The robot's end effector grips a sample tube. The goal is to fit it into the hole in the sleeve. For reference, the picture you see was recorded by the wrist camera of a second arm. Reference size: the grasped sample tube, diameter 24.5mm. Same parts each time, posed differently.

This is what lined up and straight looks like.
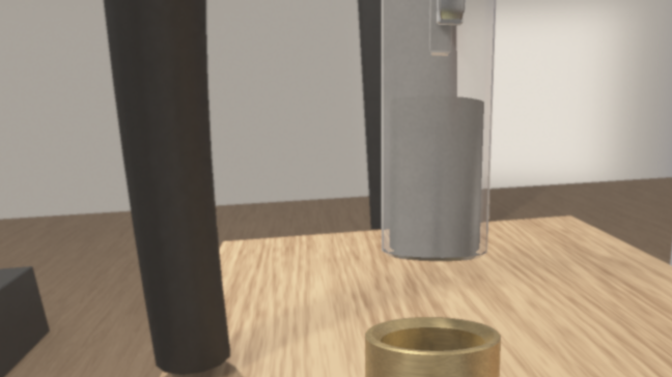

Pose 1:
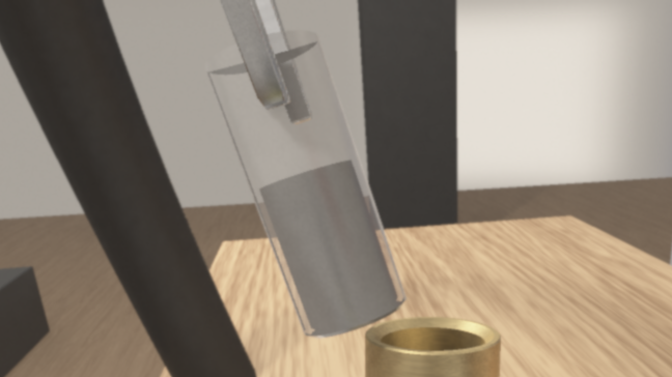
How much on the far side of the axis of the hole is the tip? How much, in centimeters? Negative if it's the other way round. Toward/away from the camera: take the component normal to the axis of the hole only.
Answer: -0.32

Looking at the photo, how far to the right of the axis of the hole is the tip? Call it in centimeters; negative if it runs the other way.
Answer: -1.77

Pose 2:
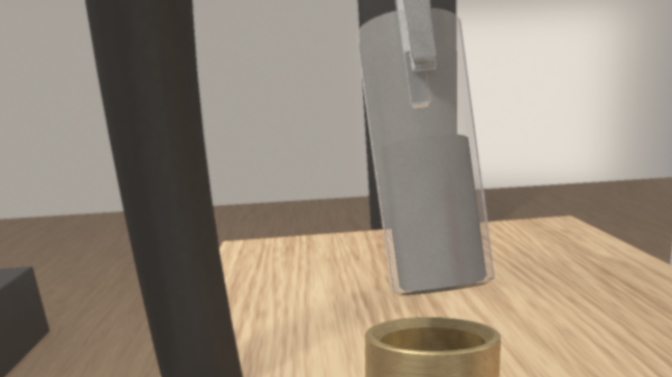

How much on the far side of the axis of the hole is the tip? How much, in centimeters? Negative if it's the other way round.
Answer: 0.12

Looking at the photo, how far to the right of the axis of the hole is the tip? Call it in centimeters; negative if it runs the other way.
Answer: 0.24

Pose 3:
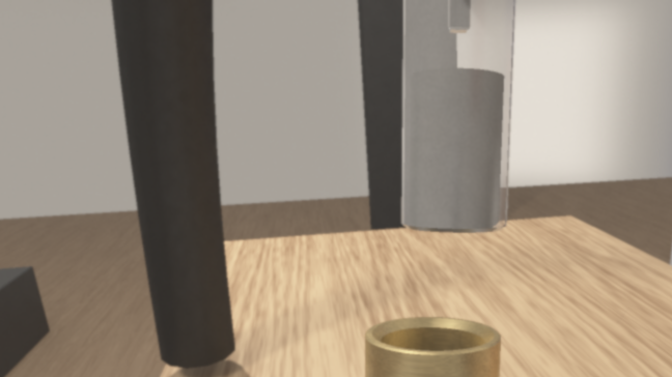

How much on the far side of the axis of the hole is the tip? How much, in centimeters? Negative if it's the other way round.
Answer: 0.28

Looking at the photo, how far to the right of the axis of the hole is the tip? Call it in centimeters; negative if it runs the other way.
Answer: 0.44

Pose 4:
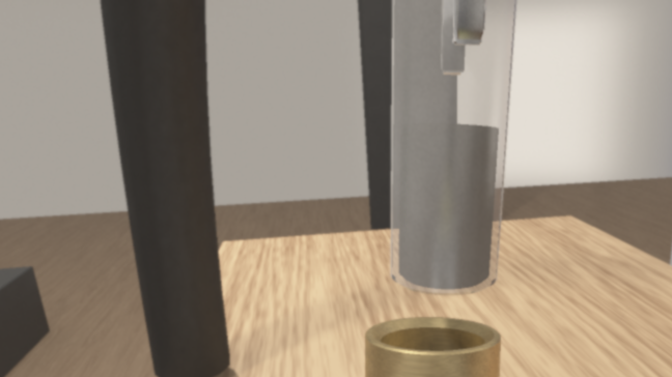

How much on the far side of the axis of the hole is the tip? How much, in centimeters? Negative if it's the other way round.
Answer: -0.19

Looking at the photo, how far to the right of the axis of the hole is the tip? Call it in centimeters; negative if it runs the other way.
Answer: 0.22

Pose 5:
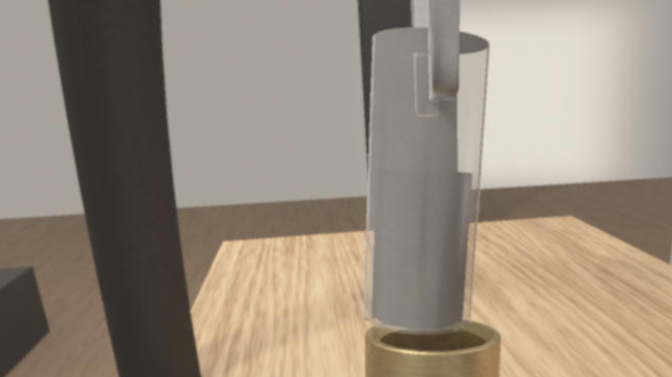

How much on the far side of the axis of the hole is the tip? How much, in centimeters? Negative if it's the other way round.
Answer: -0.44

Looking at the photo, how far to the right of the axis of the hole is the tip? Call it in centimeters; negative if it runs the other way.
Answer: -0.38

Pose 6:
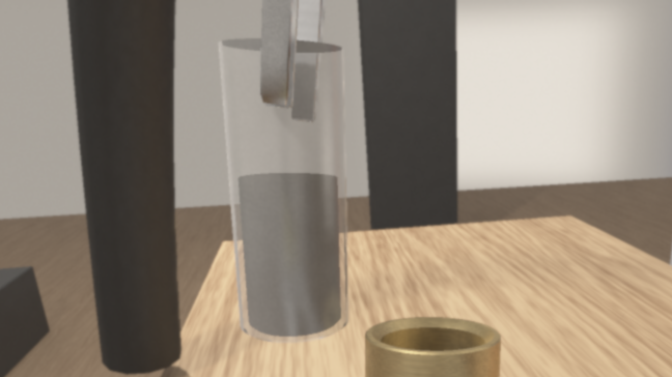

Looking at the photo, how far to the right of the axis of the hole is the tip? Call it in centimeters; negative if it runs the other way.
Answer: -3.20

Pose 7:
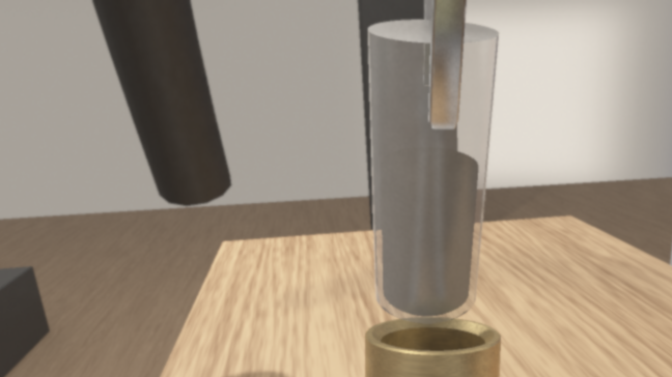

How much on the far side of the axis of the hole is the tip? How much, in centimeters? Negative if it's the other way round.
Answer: 0.52

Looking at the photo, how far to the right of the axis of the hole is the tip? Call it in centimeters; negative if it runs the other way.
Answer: -0.19
